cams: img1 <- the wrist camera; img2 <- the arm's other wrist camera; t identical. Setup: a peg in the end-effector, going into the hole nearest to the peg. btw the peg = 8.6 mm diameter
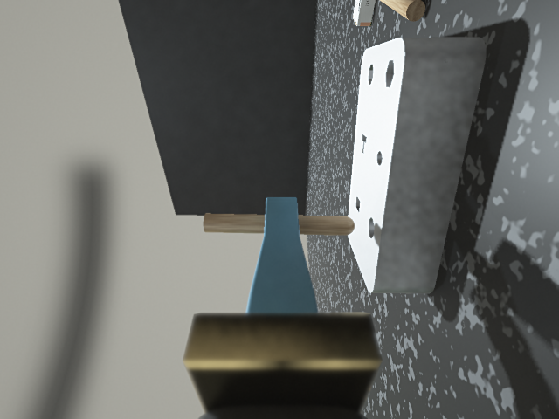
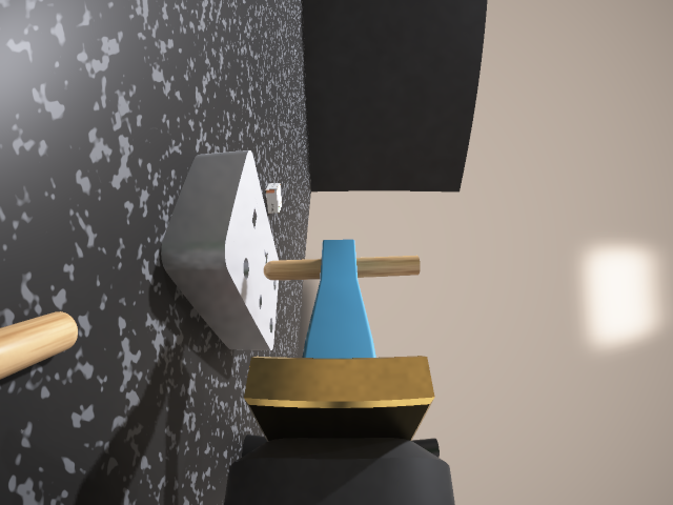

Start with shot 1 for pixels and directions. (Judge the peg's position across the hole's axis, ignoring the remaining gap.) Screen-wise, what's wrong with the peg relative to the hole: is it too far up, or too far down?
It's too far up on the screen.

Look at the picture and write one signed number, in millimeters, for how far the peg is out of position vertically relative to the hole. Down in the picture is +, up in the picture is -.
-1 mm

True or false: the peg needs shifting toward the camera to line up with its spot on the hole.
False

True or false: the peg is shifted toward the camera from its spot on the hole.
True
